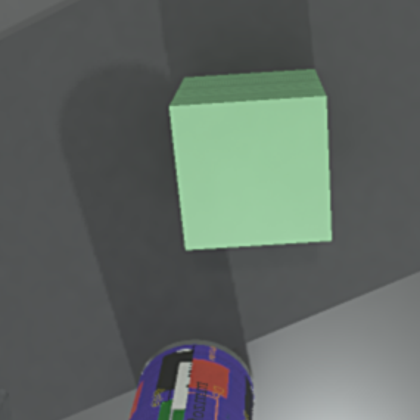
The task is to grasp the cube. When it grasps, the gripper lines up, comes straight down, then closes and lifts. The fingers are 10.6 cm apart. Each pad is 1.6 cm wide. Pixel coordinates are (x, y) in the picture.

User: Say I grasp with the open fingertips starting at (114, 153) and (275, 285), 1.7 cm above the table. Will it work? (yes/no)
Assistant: no
